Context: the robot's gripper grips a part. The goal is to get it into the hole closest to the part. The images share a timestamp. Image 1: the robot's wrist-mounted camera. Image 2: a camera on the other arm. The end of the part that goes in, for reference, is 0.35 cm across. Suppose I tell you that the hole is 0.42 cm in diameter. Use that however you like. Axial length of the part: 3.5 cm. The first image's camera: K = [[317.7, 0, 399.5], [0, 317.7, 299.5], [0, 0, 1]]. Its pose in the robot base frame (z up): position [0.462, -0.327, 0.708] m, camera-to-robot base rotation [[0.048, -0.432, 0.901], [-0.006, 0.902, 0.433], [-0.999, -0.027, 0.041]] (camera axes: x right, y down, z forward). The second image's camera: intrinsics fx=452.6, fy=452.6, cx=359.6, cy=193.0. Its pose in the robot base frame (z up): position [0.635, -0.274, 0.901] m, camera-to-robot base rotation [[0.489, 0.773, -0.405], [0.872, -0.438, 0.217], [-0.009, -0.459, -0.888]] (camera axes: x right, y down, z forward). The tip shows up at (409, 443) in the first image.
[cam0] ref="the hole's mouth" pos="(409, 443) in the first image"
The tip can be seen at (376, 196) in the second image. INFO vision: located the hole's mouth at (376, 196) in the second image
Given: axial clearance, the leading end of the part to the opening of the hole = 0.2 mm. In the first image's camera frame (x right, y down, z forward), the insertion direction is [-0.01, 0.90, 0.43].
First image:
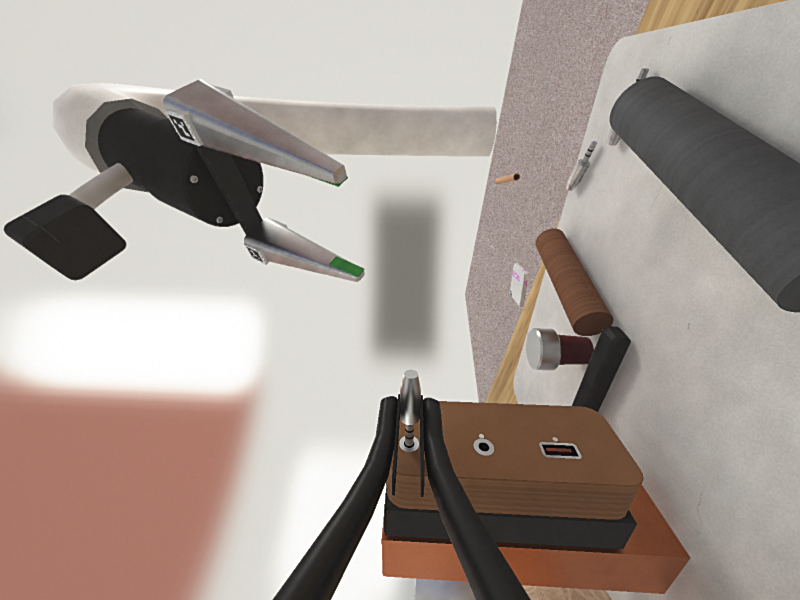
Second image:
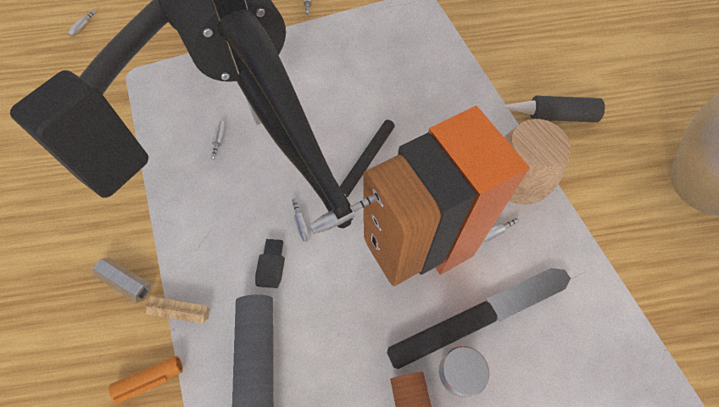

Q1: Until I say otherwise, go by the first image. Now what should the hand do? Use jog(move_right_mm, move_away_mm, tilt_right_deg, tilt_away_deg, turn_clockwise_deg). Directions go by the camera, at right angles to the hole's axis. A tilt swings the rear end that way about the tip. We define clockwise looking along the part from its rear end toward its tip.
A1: jog(0.0, 0.0, 0, 0, 0)

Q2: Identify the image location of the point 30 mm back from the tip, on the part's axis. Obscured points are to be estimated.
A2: (410, 384)

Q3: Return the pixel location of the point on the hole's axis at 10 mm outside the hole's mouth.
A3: (409, 425)

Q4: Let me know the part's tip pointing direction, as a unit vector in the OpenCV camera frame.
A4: [-0.01, 0.90, 0.43]

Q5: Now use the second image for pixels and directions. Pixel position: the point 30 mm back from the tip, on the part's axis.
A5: (320, 225)

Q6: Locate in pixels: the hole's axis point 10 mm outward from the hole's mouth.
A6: (358, 205)

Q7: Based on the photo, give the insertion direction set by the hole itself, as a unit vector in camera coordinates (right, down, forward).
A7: [0.87, -0.44, 0.22]

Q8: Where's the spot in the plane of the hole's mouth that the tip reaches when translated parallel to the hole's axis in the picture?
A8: (376, 196)

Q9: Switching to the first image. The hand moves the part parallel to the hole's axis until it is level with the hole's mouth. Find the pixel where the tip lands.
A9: (409, 443)
